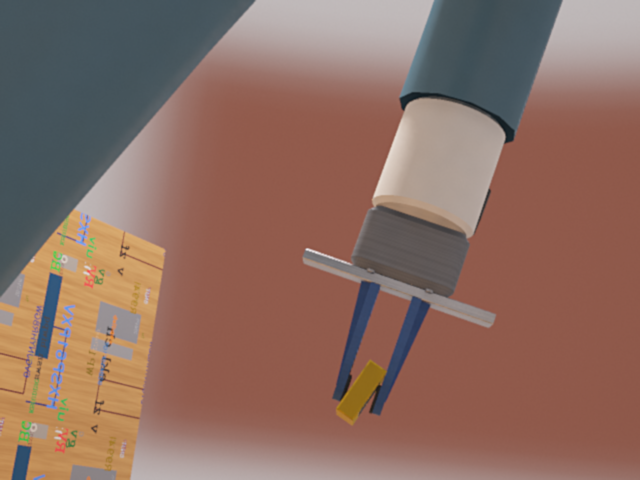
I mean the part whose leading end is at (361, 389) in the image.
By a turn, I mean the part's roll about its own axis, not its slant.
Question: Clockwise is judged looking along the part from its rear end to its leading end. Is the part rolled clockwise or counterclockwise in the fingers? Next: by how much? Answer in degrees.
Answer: Counterclockwise, 15.3 deg
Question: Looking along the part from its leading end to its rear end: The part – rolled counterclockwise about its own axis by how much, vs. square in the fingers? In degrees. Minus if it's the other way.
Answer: -15.3
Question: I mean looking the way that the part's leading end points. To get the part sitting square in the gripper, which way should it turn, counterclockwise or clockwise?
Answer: Clockwise
